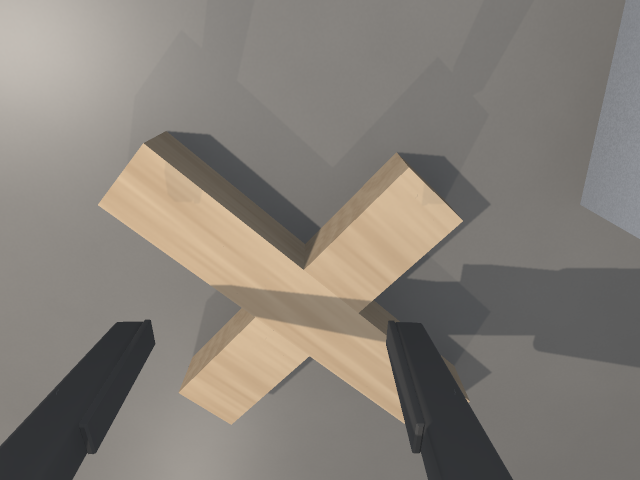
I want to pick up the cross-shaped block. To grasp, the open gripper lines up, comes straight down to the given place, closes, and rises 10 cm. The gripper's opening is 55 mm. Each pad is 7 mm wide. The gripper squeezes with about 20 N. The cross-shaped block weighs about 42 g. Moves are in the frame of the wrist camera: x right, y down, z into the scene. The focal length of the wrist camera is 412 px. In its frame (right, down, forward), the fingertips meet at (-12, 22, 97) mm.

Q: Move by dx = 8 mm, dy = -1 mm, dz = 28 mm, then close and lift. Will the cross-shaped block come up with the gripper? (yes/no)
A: yes

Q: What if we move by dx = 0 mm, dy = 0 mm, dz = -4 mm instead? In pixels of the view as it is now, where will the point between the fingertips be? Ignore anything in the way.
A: (268, 335)
